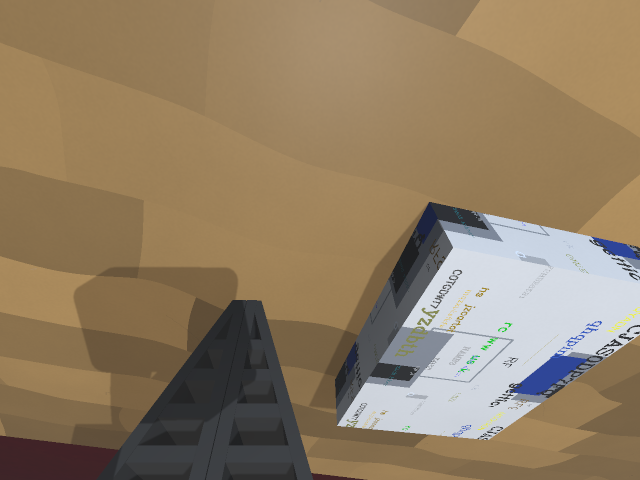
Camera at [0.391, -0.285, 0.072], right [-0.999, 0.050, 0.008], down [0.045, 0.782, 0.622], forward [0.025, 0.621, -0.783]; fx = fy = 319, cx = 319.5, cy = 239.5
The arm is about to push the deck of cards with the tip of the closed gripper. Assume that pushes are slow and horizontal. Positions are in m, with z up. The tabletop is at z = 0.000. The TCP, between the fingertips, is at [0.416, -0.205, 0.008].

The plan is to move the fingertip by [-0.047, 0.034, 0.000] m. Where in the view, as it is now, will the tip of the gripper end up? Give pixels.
[390, 369]

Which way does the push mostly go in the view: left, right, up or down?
right

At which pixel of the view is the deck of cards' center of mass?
[465, 349]

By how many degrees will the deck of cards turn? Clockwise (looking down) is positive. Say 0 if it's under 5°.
-20

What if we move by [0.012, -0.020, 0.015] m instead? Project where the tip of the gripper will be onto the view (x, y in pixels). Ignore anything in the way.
[173, 317]
